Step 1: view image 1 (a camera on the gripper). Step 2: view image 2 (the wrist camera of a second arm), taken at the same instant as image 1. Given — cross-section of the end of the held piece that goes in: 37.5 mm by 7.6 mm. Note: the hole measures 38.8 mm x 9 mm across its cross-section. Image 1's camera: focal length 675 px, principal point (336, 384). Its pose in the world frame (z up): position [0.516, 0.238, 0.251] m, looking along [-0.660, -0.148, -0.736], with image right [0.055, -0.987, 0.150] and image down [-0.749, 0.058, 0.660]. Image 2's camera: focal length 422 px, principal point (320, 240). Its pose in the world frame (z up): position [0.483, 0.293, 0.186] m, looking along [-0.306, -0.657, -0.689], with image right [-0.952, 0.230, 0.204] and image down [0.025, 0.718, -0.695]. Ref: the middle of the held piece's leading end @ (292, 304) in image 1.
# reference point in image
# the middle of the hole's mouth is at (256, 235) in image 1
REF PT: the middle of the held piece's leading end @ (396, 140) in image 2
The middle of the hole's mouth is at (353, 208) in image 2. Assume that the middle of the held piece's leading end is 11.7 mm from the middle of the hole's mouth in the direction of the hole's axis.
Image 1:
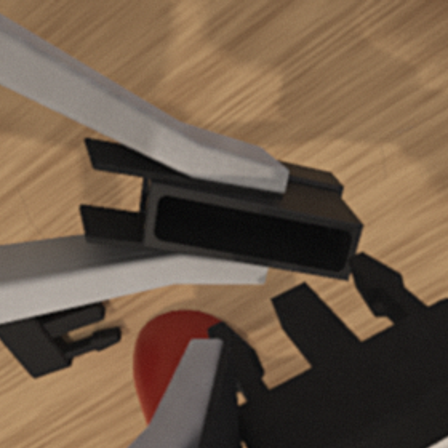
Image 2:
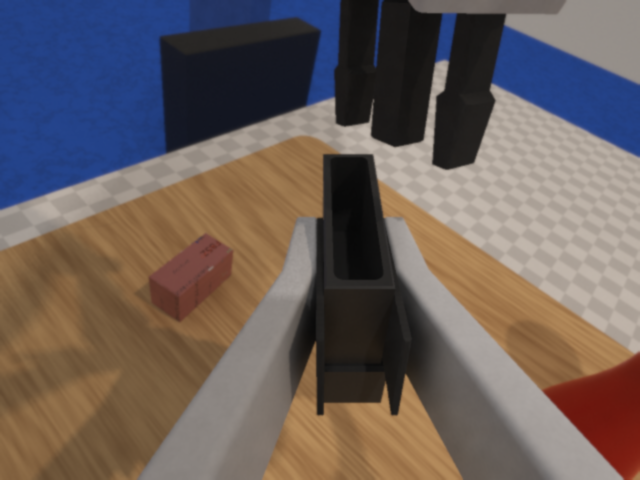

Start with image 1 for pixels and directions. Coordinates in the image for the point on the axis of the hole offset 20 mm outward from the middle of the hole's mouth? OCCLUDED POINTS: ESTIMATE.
(269, 271)
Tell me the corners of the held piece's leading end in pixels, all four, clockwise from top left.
(205, 328), (363, 250), (372, 282), (220, 359)
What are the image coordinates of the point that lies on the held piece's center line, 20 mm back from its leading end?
(336, 356)
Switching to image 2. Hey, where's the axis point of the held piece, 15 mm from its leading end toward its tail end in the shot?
(405, 60)
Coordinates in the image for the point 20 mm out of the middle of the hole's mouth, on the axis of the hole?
(359, 121)
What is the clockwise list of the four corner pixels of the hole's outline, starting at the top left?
(330, 156), (367, 156), (384, 279), (333, 279)
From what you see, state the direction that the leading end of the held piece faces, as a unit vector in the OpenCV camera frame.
[-0.02, 0.86, 0.51]
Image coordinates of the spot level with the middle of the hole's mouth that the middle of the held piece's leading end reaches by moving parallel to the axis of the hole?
(389, 187)
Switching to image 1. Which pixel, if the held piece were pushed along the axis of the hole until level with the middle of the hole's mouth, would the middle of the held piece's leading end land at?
(283, 282)
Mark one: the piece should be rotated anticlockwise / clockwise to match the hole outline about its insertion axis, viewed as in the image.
clockwise
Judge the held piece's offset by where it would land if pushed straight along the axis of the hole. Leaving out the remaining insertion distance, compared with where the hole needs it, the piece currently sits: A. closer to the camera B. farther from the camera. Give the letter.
B
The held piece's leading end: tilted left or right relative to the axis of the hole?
Left
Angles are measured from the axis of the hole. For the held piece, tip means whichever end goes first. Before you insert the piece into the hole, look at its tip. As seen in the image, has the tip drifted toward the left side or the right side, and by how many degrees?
The left side, 11 degrees
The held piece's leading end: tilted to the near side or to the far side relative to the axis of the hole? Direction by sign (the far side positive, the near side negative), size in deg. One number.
-8
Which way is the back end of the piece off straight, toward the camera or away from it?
Away from the camera, by 8°.
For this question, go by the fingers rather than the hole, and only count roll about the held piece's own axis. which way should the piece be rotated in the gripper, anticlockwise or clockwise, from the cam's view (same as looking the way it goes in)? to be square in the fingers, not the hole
clockwise
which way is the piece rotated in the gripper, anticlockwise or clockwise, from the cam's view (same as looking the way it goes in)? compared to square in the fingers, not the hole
anticlockwise
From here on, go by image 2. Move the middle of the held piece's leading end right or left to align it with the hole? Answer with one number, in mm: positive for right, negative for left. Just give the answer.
-7
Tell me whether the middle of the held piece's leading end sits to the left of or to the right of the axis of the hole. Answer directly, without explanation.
Right
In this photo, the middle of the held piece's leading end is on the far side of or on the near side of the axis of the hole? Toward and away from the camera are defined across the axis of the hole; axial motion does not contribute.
Far side
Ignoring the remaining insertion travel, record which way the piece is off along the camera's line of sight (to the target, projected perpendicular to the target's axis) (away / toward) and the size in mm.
Away, 9 mm
